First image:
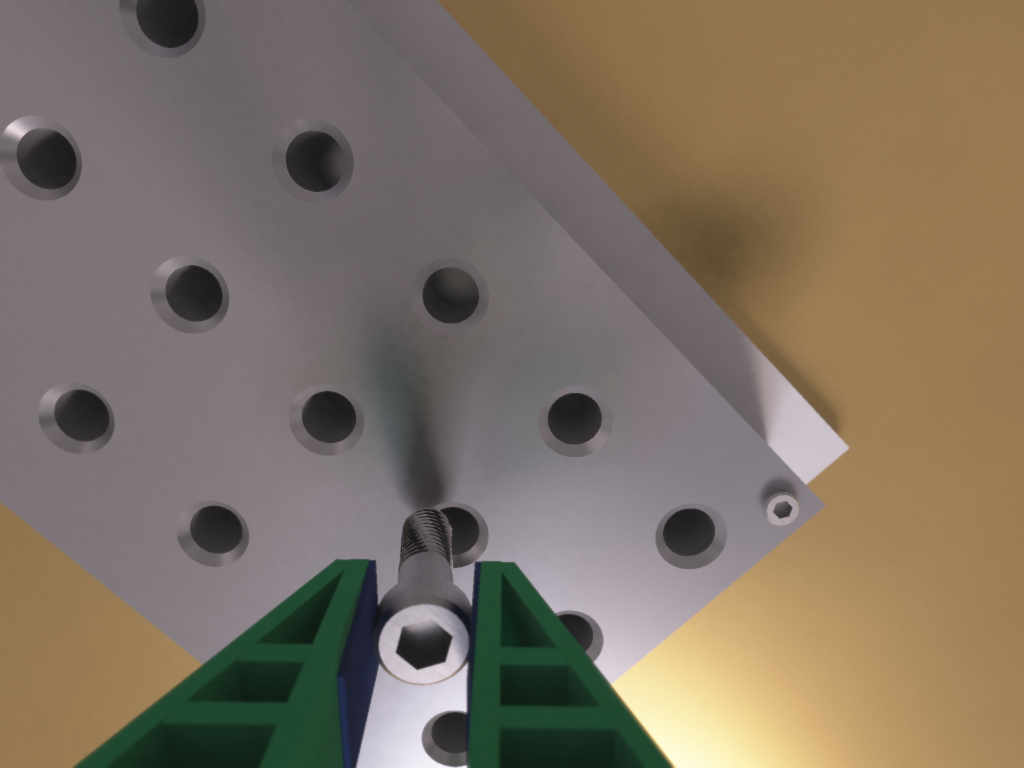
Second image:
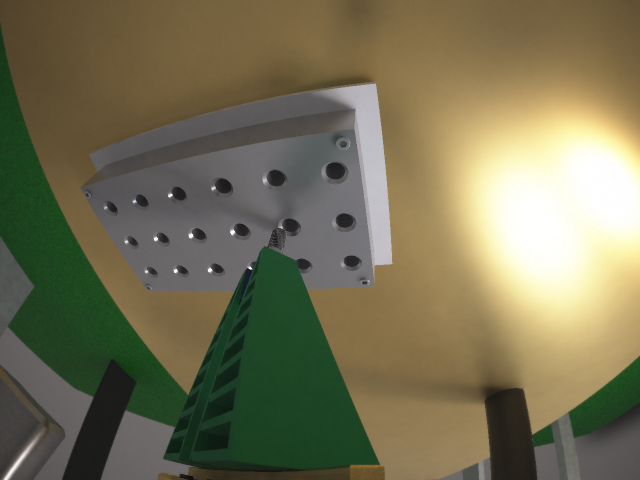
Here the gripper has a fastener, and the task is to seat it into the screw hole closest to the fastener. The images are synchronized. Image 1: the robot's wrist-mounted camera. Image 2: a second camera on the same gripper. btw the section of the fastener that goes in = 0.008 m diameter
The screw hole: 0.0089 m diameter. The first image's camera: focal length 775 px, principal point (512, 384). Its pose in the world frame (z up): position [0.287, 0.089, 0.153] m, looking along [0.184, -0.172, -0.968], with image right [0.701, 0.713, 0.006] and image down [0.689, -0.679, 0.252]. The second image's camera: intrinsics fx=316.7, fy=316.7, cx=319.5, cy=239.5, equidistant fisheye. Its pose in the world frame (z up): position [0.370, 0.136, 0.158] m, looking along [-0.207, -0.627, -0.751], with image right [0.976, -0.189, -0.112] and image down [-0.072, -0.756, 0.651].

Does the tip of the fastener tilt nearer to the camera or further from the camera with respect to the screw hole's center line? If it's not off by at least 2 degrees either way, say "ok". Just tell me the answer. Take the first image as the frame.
ok

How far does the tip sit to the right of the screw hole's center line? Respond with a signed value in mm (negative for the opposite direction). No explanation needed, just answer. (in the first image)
-4.4

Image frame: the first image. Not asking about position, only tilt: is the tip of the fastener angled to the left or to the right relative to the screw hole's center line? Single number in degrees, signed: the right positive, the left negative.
-5.0

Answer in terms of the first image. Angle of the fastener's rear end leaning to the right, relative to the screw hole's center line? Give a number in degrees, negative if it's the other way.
5.0

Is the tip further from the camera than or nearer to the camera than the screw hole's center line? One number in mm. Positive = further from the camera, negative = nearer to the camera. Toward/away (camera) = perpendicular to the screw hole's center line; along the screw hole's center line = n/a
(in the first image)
-2.1
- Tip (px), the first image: (426, 529)
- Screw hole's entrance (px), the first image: (452, 535)
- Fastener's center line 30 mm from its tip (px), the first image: (424, 632)
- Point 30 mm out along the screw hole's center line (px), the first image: (437, 637)
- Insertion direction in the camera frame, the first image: [-0.01, -0.25, 0.97]
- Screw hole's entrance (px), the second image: (289, 227)
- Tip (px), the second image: (279, 233)
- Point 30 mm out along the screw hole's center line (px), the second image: (277, 269)
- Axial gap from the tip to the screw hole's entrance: 3.8 mm
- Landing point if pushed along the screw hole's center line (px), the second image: (281, 229)
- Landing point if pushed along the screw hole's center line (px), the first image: (429, 519)

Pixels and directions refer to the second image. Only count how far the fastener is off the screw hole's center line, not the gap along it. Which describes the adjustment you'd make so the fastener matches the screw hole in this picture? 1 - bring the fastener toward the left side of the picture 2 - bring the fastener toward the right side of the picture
2

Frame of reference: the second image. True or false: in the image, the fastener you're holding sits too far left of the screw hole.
True
